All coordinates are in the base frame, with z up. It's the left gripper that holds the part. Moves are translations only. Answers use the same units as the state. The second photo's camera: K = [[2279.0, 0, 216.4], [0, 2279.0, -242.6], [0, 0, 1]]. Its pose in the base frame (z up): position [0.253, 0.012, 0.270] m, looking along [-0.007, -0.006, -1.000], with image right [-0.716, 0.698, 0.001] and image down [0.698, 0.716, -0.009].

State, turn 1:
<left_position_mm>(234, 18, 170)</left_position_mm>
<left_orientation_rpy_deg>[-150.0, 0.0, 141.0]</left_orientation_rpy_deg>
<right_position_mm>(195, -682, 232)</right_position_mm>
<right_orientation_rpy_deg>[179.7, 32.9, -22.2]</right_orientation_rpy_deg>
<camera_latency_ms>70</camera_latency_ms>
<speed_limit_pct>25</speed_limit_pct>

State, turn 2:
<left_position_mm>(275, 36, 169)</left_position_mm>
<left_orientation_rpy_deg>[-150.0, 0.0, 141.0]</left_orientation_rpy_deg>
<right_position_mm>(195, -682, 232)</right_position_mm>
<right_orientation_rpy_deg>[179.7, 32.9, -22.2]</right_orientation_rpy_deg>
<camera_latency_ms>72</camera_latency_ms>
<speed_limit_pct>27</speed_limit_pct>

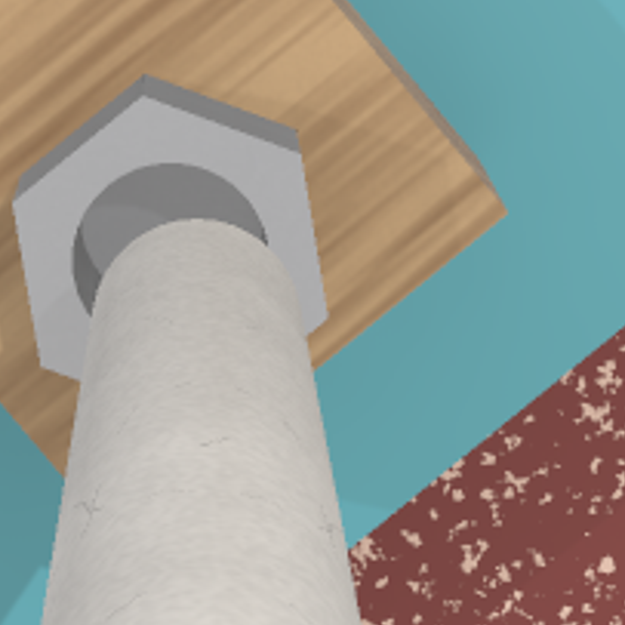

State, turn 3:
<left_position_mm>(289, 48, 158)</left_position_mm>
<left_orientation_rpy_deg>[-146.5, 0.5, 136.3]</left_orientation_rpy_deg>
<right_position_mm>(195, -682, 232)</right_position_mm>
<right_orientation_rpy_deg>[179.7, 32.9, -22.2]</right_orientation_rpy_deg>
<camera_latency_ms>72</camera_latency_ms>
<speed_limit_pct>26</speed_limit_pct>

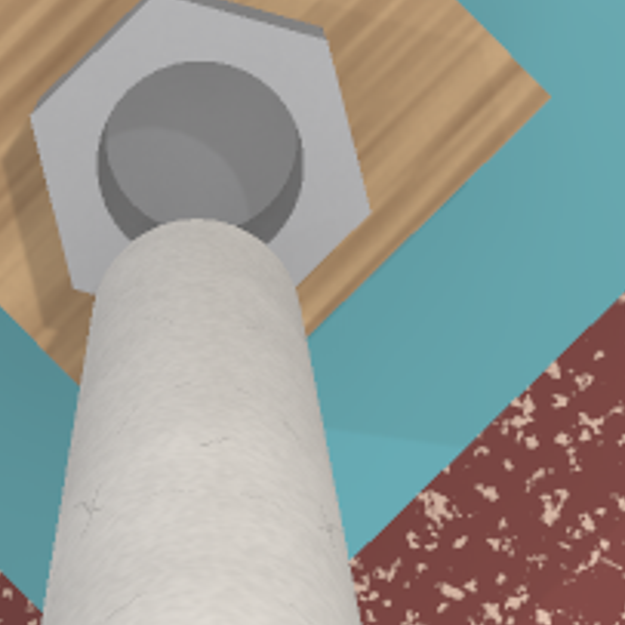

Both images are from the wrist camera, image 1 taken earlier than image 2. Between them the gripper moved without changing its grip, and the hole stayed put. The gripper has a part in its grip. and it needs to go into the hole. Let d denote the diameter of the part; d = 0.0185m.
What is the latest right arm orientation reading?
[179.7, 32.9, -22.2]
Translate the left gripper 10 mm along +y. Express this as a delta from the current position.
(0, 10, 0)
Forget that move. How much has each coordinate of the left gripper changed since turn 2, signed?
(14, 12, -11)
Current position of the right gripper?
(195, -682, 232)
